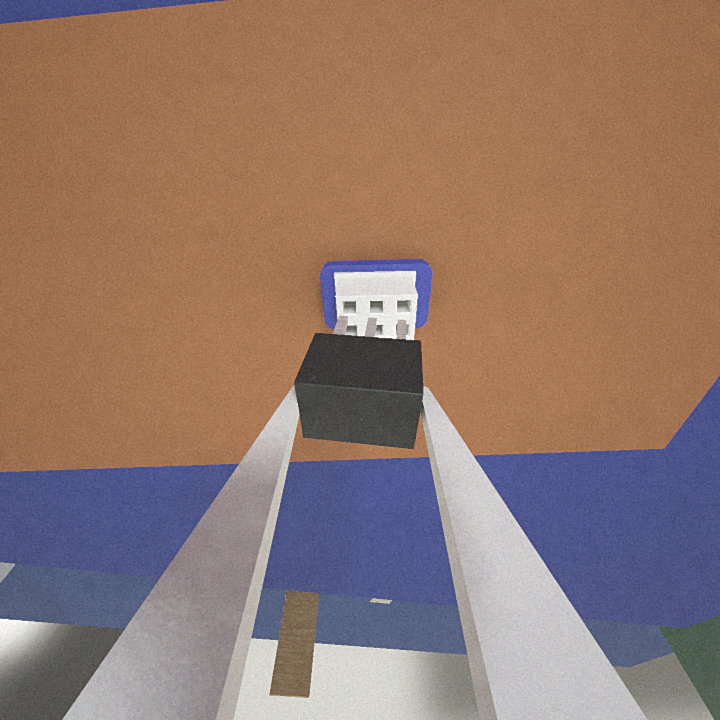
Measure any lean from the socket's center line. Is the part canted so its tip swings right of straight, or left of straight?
Right
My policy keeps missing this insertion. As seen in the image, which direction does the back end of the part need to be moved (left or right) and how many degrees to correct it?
Right, 7 degrees
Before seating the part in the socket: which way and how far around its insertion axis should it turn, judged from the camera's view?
counterclockwise 2°
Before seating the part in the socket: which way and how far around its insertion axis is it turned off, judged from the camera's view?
clockwise 2°
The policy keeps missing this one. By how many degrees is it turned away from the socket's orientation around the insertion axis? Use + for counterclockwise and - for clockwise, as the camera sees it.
-2°
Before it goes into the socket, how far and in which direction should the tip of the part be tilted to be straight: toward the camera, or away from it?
2° away from the camera
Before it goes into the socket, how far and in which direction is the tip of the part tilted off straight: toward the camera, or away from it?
2° toward the camera
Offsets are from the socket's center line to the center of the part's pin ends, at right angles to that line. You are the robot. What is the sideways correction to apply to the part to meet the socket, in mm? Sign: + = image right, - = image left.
+2 mm
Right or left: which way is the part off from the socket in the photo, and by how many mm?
Left, 2 mm
